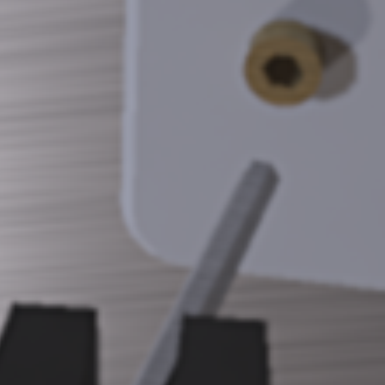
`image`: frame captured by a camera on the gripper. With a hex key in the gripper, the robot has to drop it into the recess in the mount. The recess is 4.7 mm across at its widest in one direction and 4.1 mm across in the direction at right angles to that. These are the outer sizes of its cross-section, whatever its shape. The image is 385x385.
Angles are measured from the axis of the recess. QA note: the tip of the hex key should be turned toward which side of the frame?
Left
